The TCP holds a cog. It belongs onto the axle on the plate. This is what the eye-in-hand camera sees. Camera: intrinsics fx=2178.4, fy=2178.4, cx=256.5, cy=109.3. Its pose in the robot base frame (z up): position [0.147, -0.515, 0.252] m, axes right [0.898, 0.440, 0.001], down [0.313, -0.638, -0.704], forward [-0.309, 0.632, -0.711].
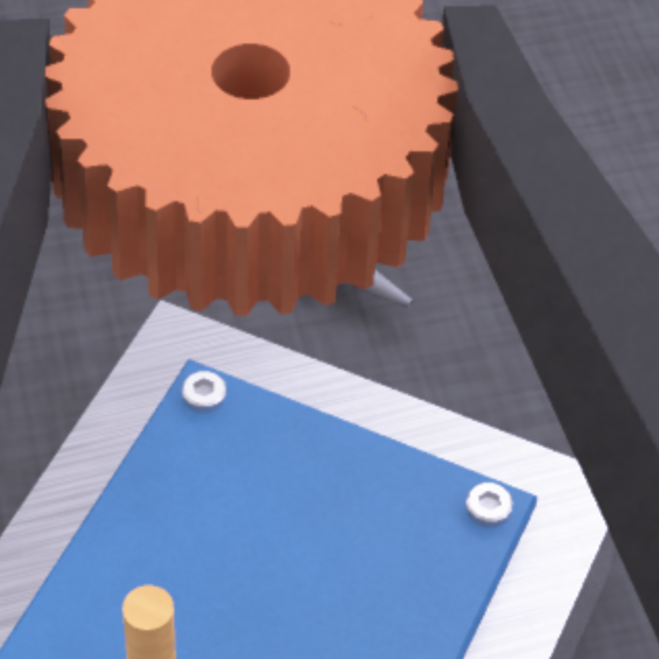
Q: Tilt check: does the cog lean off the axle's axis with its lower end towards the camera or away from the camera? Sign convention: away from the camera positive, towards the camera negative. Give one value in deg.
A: 1
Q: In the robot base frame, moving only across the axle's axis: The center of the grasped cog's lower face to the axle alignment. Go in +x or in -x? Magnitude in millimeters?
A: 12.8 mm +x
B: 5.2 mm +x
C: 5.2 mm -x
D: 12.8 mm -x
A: C
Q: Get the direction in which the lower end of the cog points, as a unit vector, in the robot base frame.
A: [-0.01, 0.00, -1.00]
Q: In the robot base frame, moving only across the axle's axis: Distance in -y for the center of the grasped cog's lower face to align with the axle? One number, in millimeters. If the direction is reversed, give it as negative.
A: 14.9
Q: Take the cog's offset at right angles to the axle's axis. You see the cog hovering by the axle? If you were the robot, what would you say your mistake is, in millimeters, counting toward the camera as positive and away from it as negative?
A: -10.6 mm
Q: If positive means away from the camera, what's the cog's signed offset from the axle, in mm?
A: +10.6 mm
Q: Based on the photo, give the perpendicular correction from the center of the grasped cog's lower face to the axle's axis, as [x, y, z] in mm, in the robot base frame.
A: [-5.2, -14.9, 0.0]
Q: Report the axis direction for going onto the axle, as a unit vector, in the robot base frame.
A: [0.00, 0.00, -1.00]
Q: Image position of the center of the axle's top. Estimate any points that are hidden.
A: [148, 607]
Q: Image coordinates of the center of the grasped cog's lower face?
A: [249, 161]
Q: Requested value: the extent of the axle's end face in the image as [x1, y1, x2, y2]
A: [122, 585, 173, 629]
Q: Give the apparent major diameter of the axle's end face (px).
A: 51 px
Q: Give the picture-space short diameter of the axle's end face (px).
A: 44 px
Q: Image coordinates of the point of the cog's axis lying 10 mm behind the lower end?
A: [250, 86]
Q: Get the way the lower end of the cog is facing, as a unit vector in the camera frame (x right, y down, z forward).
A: [-0.01, 0.70, 0.72]
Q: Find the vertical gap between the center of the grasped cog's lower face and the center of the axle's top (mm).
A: 60.1 mm
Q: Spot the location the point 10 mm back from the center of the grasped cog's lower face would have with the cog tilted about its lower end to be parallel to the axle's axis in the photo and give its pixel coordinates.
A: [249, 85]
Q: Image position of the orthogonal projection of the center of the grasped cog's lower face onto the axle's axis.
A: [125, 249]
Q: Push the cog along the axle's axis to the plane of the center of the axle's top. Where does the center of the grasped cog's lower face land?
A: [250, 522]
